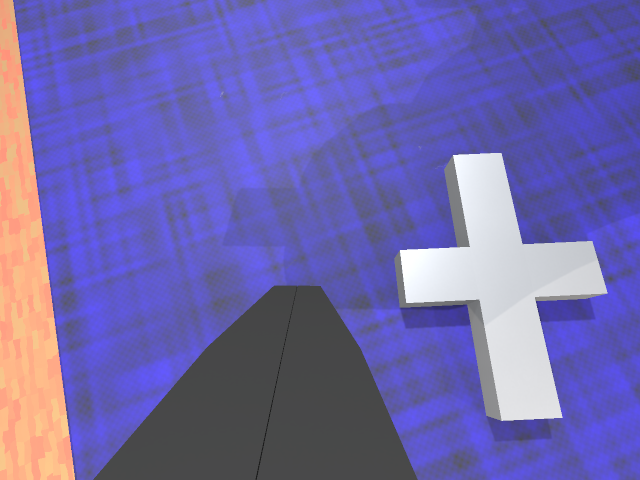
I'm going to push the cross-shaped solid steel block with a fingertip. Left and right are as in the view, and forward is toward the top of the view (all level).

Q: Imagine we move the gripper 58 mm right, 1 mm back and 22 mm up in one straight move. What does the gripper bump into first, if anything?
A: Nothing
